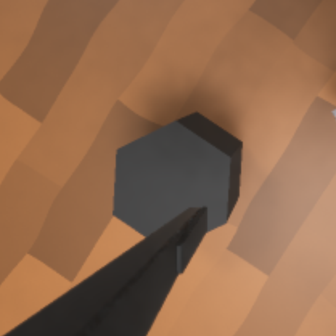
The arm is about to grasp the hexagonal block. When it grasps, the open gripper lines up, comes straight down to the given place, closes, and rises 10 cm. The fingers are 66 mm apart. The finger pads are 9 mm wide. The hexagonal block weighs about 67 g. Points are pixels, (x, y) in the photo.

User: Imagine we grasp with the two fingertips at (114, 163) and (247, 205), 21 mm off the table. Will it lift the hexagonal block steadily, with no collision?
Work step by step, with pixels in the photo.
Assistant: Way in: clear.
The fingers overlap it by 13 mm from their tips.
Width at the pads: 53 mm
Once gripped, the pads press on it about 15° from head-on.
Weight: about 67 g
Center of mass: (183, 175), 3 mm horizontally from the middle of where it's gripped
The pads can hold that.
Answer: Yes
